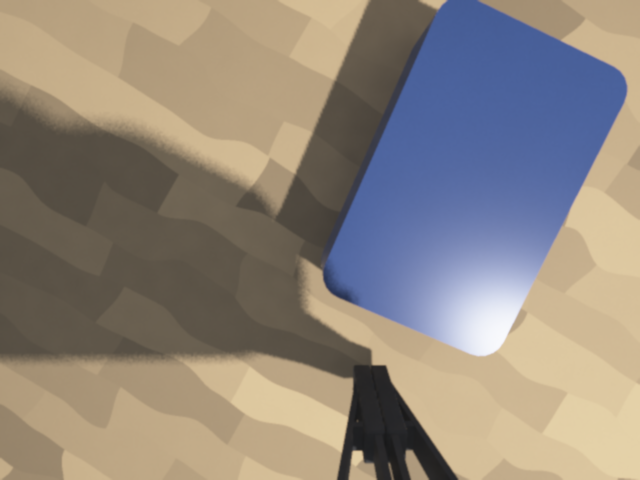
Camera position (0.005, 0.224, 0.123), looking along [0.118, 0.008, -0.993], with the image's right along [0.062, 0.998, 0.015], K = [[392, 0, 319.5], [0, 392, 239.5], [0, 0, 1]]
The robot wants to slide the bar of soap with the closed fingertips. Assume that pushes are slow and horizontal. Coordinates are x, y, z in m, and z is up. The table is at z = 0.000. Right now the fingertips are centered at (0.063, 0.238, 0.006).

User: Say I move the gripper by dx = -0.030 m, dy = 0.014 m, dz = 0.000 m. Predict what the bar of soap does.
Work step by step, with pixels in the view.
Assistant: The push goes from (369, 377) to (408, 281).
In the view, it goes mostly up.
The center of mass is at (455, 186). Projected to the push's height, it's at (447, 186).
The push's line passes through the center of mass.
Pushing up, through the center of mass, slides it with almost no turn.
Answer: It slides along with almost no turn.
